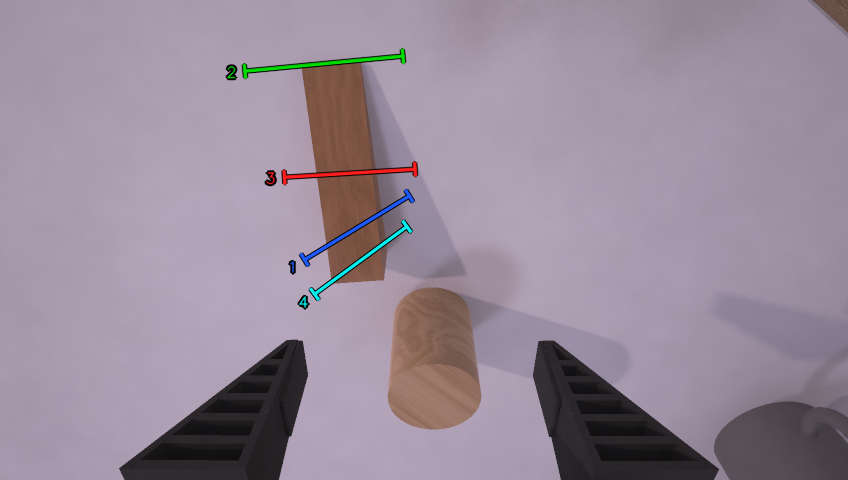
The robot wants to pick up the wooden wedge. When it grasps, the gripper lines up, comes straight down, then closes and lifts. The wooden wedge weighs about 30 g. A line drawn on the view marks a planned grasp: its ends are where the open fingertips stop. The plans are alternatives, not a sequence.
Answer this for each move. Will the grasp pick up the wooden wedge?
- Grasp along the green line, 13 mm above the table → No.
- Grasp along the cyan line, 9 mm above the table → No.
